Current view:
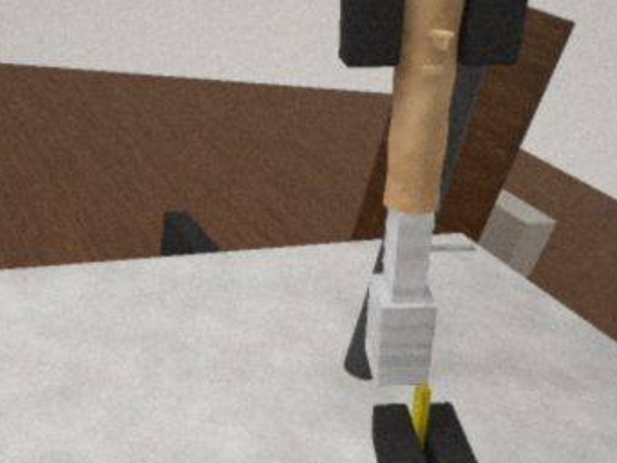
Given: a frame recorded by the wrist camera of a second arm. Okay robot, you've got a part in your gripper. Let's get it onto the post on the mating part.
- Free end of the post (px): (424, 380)
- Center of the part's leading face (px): (394, 365)
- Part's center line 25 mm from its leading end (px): (408, 230)
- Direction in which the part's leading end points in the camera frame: [0.01, 0.84, 0.54]
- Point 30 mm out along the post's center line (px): (443, 233)
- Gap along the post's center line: 6 mm
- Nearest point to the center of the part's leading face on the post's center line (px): (427, 354)
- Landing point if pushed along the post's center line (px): (392, 391)
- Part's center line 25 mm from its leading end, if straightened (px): (406, 237)
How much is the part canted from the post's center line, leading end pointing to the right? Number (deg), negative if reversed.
0
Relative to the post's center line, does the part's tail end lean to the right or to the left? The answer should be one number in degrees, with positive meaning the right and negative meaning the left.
0
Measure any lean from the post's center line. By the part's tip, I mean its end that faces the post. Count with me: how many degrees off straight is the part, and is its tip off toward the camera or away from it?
6 degrees, toward the camera.
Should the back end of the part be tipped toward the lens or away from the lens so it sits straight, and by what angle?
Toward the lens, 6°
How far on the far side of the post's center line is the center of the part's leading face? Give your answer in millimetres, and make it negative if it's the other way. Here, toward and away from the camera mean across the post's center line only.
-4
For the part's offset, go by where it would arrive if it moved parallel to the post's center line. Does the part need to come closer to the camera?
No.
